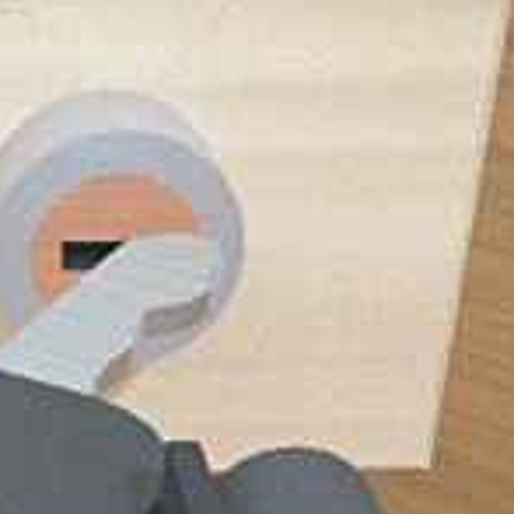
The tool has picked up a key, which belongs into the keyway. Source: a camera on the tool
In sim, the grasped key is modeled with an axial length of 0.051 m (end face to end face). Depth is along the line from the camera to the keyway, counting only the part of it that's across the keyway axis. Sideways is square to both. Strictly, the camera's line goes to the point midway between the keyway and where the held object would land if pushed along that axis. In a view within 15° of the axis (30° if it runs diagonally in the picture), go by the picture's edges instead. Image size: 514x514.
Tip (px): [198, 250]
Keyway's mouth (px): [115, 254]
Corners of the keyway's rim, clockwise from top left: [61, 241], [171, 239], [169, 268], [60, 270]
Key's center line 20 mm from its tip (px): [85, 355]
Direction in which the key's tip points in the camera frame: [0.53, -0.43, 0.73]

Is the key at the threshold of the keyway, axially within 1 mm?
No
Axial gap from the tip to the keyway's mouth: 12 mm
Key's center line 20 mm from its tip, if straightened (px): [253, 370]
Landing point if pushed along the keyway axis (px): [172, 195]

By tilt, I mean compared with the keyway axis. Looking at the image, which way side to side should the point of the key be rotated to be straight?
Left

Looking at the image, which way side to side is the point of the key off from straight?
Right

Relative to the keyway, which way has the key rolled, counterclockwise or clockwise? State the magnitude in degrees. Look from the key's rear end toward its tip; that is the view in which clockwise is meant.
1.2° clockwise

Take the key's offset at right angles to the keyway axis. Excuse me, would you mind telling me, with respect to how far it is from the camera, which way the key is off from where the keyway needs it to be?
Too near the camera
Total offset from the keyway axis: 7 mm
